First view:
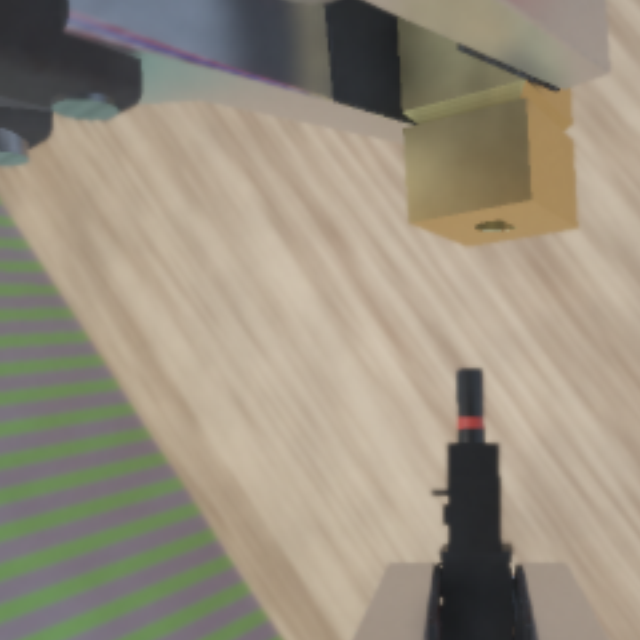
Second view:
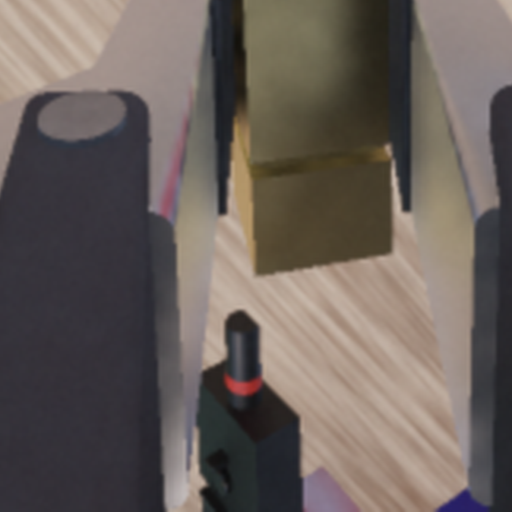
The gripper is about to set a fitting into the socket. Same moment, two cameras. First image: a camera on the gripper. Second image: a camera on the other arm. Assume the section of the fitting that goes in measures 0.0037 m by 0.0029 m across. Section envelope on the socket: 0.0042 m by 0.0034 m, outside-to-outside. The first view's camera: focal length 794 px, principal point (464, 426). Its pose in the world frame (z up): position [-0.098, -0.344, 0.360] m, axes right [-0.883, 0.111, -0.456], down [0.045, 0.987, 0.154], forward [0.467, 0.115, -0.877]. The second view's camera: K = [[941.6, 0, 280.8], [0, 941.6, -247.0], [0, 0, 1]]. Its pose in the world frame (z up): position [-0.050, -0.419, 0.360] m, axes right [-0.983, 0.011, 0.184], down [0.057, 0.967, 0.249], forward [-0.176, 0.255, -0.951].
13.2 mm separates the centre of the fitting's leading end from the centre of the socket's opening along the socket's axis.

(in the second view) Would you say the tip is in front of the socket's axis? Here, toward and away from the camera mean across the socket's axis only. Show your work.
The second view: tip at (242, 320), socket at (309, 222)
The first view: tip at (473, 369), socket at (496, 226)
Let g be the gap along the axis, d the offset away from the second view's camera, and s the offset to the right in the second view
s ≈ -6.8 mm
In the second view it looks 8.6 mm out along the axis: 0.83 g - 0.56 d - 0.02 s = 8.6
In the first view it looks 14.6 mm out along the axis: 0.97 g + 0.2 d - 0.13 s = 14.6
Solving: g = 13.2 mm, d = 4.5 mm
Final answer: no
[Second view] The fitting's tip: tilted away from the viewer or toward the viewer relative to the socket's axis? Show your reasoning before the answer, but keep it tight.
Tip at (242, 320)
10 mm back along its center line: (246, 415)
If it were straight, that would be at (246, 411)
The difference has a component of 4.2 px toward the viewer
At about 8.18 px/mm, that's 4.2 / 8.18 = 0.5 mm
Its back end leans asin(0.5 / 10) = 3° that way, so its tip points away from the viewer
Final answer: away
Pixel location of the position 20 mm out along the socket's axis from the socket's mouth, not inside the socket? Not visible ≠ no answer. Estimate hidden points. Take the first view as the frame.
(506, 432)
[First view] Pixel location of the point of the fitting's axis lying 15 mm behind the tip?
(476, 511)
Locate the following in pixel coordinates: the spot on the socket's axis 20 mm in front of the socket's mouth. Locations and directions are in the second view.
(315, 415)
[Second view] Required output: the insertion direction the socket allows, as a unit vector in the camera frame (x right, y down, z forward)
[-0.03, -0.99, -0.13]
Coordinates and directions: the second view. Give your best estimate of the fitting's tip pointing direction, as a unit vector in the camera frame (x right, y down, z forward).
[-0.03, -1.00, -0.08]
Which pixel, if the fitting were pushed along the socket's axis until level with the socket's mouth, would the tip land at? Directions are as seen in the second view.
(237, 197)
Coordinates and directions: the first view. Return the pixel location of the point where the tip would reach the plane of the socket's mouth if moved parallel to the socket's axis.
(466, 245)
